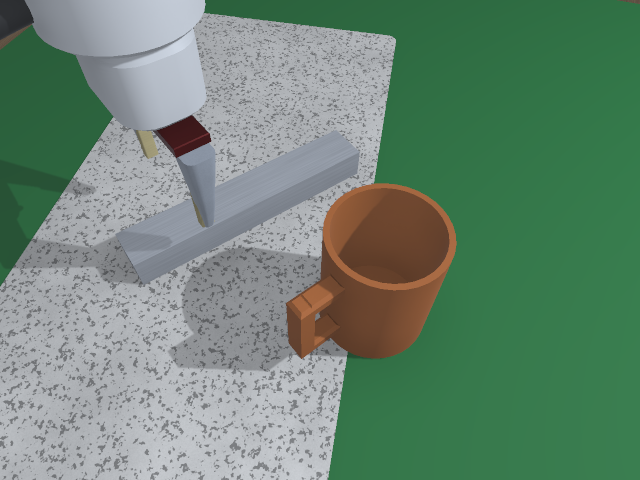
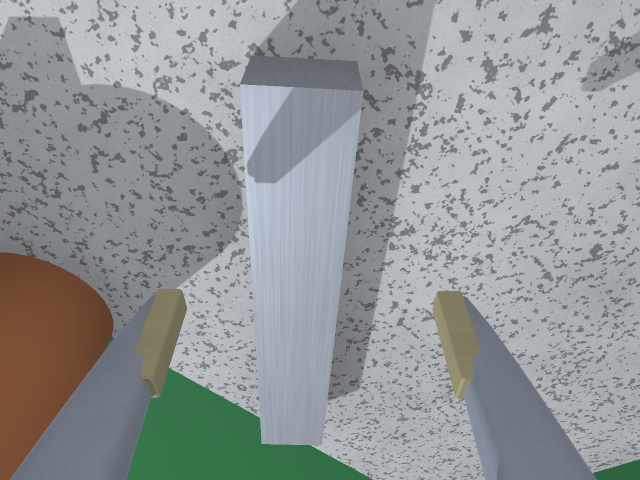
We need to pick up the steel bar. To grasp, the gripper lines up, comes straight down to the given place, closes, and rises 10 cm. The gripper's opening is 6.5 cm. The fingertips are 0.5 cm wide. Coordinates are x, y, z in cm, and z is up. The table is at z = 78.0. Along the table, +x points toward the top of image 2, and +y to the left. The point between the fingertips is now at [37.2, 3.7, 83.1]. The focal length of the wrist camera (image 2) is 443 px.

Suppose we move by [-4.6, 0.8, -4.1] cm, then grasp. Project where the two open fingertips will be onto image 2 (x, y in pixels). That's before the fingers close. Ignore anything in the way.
[213, 302] and [375, 303]

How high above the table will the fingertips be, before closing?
0.9 cm

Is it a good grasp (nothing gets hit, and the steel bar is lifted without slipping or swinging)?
Yes

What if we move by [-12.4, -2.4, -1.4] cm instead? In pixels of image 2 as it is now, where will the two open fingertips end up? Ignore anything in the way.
[296, 462] and [436, 462]
